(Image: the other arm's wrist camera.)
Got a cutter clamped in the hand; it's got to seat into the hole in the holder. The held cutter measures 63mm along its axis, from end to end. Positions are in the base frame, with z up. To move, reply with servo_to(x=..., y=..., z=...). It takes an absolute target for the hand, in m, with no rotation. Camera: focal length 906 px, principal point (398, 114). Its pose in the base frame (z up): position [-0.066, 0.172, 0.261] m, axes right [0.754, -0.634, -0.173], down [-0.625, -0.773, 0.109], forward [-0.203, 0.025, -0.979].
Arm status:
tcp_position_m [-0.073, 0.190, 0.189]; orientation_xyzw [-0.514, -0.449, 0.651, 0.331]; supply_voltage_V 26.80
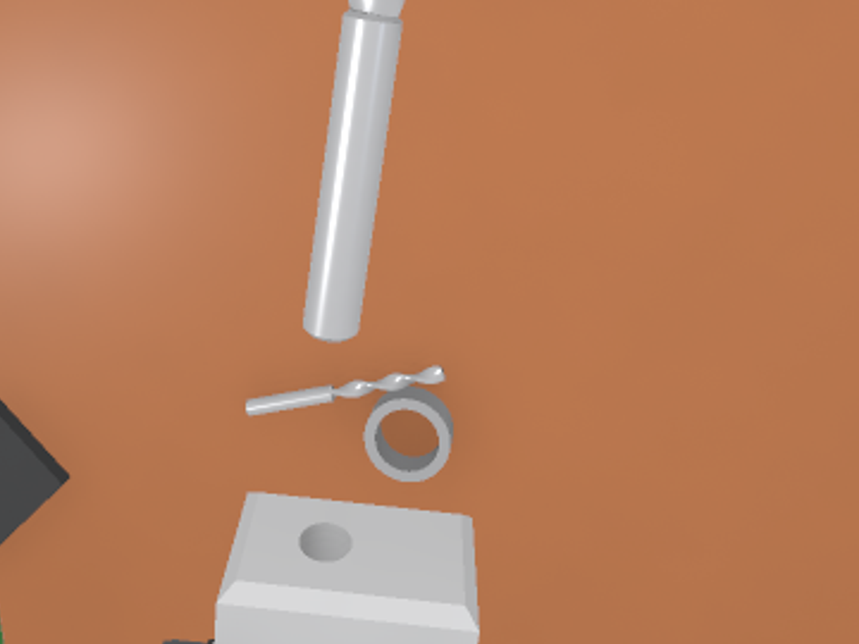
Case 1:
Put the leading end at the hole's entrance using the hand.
servo_to(x=-0.090, y=0.173, z=0.183)
